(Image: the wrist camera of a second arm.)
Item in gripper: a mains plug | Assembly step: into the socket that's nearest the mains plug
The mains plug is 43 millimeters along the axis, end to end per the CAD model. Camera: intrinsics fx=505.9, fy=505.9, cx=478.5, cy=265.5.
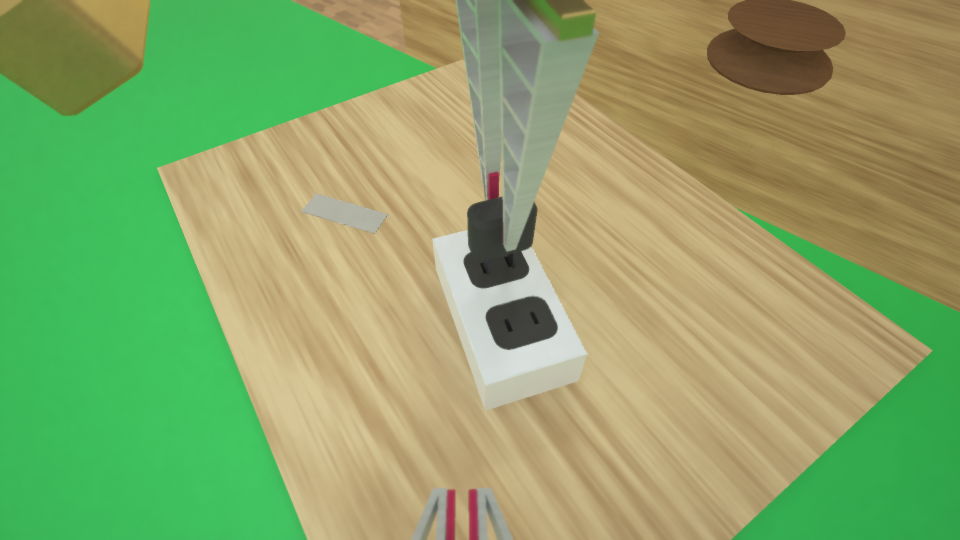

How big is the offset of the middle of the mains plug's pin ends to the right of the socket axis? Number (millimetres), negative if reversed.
+1.6

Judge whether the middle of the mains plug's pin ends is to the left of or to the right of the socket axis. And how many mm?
right, 1.6 mm

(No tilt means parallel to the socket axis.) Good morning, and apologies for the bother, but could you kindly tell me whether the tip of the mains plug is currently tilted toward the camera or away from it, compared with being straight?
Away

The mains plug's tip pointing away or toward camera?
away

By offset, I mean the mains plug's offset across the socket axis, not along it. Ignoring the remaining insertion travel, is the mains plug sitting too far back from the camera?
No.

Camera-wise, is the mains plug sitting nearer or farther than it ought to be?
nearer
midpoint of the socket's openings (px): (496, 264)
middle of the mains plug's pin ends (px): (499, 266)
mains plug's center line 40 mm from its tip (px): (502, 211)
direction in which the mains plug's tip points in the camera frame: [0.00, 0.59, 0.81]
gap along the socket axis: 2.4 mm
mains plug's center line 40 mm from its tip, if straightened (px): (501, 208)
